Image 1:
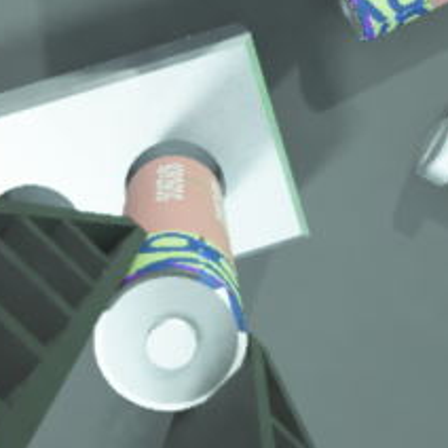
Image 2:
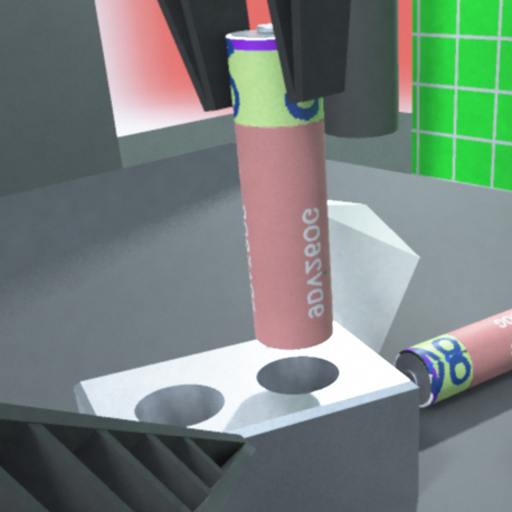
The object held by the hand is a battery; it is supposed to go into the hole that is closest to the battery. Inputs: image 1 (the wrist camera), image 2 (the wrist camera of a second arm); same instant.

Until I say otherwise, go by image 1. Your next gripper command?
It's lined up and straight, so guide it straight in.
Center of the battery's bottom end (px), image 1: (174, 203)
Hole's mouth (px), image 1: (175, 189)
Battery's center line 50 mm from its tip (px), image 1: (172, 297)
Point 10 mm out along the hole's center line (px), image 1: (174, 202)
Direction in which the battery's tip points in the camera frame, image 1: [-0.10, -0.21, 0.97]
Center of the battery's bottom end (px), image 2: (294, 334)
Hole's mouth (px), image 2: (298, 374)
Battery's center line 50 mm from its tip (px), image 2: (278, 112)
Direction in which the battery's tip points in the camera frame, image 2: [0.03, 0.88, 0.48]
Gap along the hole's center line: 10.5 mm
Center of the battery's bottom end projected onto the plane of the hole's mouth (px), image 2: (297, 374)
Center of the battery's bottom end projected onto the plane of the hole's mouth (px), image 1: (174, 189)
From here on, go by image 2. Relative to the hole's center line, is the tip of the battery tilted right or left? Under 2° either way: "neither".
neither
